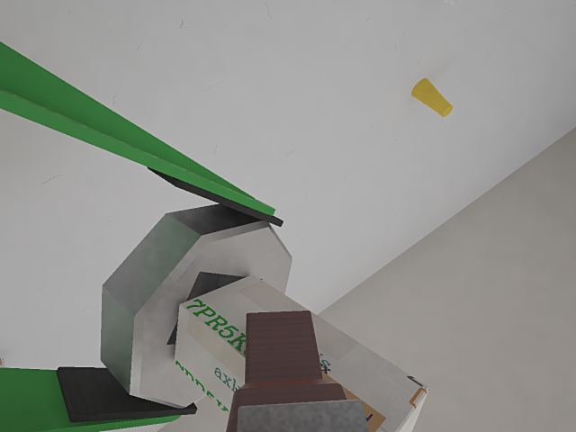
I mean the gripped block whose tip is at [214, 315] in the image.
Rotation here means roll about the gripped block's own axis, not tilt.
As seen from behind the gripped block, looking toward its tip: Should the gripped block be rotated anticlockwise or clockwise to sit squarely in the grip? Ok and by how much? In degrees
anticlockwise, 15°

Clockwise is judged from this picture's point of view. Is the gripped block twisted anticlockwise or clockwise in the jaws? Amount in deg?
clockwise, 15°
